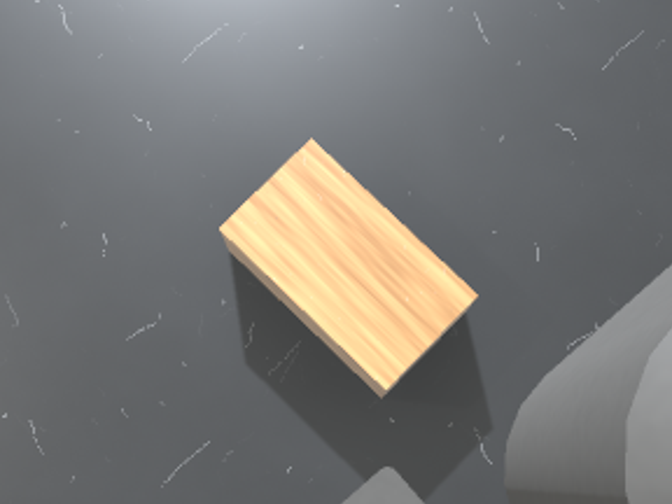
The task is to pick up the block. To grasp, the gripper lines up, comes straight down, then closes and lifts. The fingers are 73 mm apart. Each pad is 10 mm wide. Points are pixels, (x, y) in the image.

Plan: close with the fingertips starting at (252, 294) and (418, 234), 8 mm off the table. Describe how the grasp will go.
It's held firmly, and lifts cleanly.
